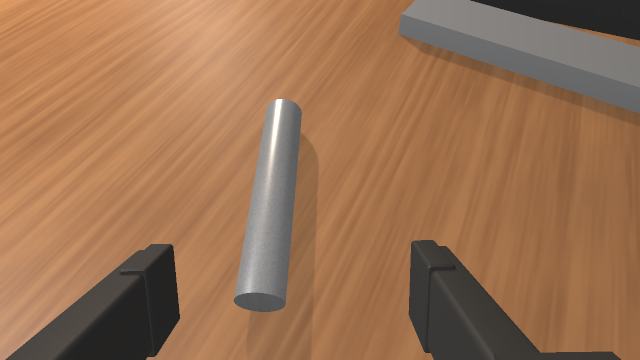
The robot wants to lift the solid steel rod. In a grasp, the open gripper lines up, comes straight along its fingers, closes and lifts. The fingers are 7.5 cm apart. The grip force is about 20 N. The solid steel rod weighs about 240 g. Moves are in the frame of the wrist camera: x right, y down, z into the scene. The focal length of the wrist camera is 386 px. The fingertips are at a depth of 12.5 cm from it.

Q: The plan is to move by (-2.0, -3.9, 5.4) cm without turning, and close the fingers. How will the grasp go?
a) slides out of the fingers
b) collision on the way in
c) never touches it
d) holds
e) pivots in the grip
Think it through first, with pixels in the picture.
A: Open fingertips: (177, 166) and (339, 164)
Their height above the table: 1.5 cm
Way in: clear.
The fingers overlap it by 2.1 cm from their tips.
Width at the pads: 1.9 cm
Once gripped, the pads press on it head-on.
Weight: about 240 g
Center of mass: (274, 190)
The pads can hold that.
Answer: d
